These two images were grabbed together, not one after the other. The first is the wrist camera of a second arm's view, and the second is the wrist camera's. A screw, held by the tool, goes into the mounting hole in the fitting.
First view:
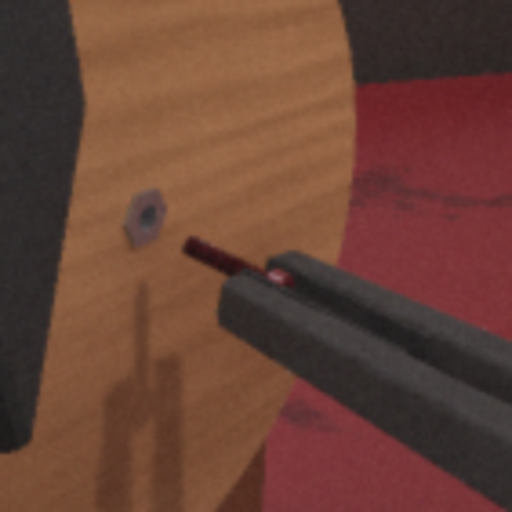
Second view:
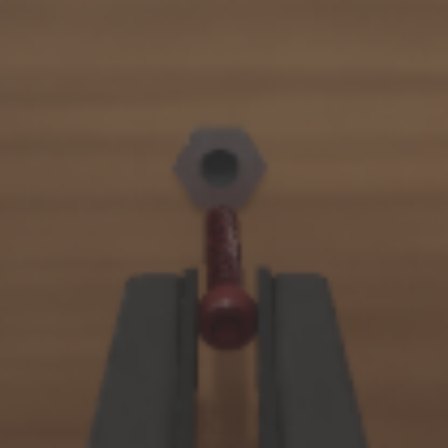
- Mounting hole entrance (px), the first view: [147, 217]
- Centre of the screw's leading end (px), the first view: [188, 244]
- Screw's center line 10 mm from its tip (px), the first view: [232, 266]
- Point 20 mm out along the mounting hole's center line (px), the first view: [233, 245]
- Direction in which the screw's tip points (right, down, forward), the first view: [-0.82, -0.31, 0.48]
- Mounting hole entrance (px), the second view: [219, 168]
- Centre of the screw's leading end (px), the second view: [220, 219]
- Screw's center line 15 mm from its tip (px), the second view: [225, 293]
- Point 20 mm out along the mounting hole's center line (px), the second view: [220, 233]
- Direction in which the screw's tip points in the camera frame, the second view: [-0.04, -0.31, 0.95]
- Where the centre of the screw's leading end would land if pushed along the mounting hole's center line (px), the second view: [220, 188]
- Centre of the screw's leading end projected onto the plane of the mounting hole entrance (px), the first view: [147, 231]

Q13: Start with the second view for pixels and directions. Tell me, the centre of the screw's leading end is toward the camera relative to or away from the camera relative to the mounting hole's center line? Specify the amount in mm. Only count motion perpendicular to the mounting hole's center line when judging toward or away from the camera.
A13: 2.6 mm away

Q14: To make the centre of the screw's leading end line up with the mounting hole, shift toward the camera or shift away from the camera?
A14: Toward

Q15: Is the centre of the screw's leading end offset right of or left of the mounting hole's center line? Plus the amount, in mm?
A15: 0.1 mm right

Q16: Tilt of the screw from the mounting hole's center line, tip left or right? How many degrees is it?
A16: 2° left

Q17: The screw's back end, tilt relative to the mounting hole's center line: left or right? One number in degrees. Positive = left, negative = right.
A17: -2

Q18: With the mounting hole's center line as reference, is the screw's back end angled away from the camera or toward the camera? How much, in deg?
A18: 9° away
